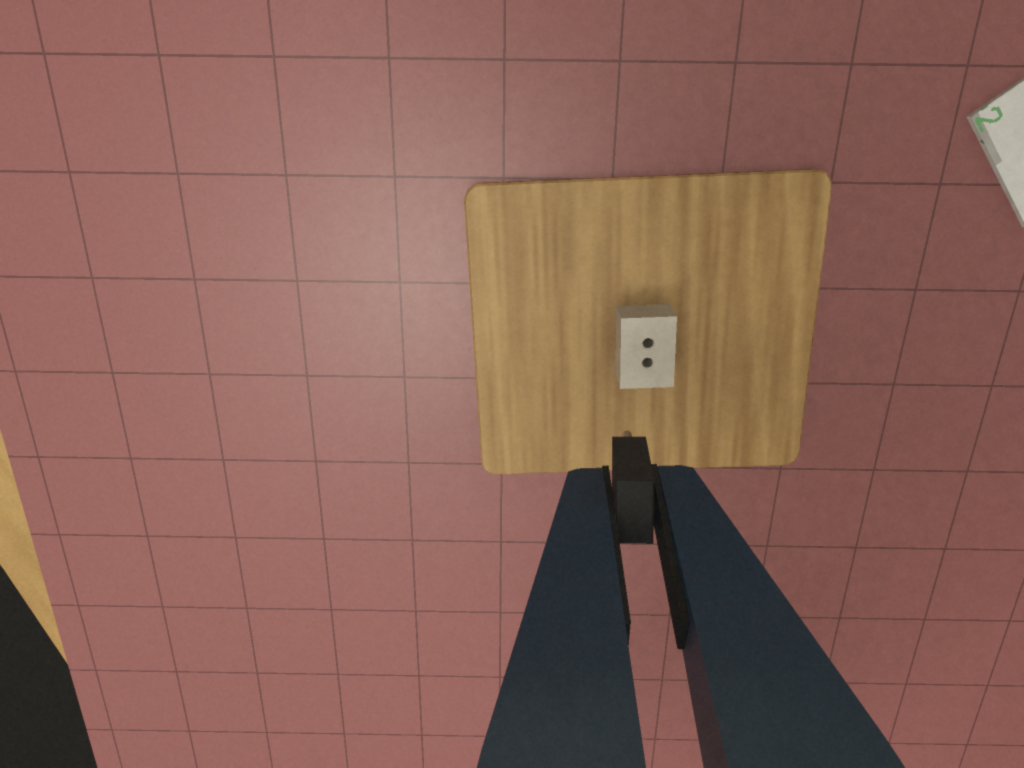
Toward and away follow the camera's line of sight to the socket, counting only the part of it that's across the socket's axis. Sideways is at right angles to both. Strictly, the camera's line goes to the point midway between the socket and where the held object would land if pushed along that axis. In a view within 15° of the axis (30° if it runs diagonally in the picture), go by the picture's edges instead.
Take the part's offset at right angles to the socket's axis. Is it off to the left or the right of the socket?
left
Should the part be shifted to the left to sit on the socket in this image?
No
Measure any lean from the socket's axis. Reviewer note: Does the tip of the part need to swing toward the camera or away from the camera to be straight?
The tip needs to swing 9° toward the camera.
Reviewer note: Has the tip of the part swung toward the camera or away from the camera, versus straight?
The tip has swung 9° away from the camera.
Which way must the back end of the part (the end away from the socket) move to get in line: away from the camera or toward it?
Away from the camera
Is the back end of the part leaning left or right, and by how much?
Left, 2°
